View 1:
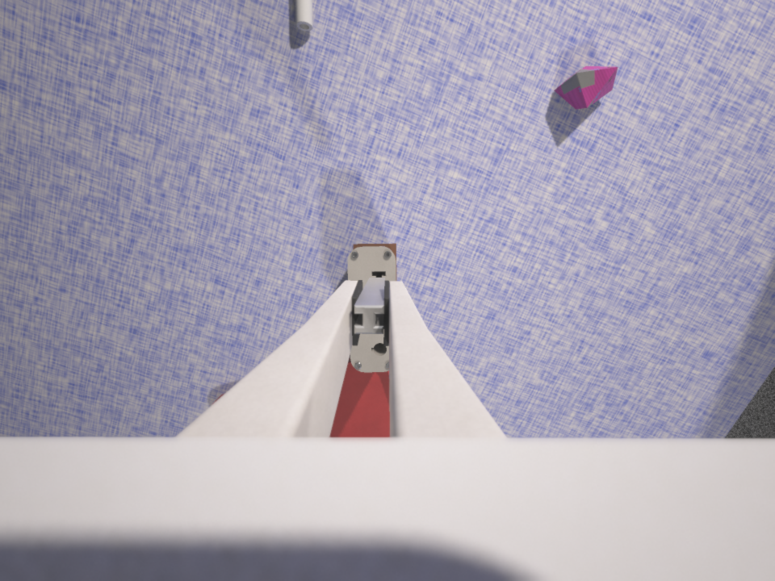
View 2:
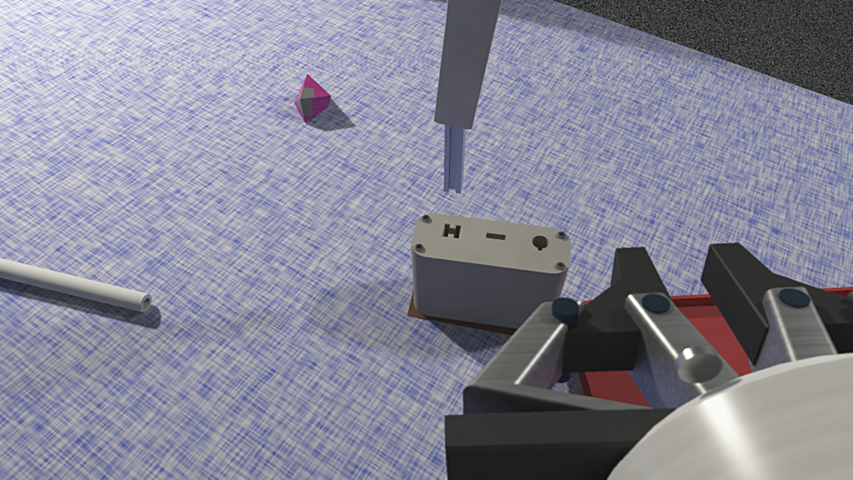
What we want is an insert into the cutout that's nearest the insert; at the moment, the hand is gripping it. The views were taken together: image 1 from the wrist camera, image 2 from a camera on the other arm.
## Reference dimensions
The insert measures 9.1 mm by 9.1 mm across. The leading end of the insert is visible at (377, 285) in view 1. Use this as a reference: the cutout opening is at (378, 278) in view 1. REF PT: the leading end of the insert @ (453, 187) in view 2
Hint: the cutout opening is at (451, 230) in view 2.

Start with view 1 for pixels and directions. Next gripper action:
It's lined up and straight, so guide it straight in.
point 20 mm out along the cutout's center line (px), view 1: (377, 281)
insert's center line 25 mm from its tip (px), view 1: (375, 291)
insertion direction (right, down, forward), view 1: [-0.02, -0.15, 0.99]
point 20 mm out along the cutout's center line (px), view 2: (452, 207)
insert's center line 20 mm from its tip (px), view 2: (454, 159)
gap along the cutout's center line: 36 mm
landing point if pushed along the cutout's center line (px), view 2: (451, 230)
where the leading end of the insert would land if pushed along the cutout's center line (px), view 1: (378, 278)

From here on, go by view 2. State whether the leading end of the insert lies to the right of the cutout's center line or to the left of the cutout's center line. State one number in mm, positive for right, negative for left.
0
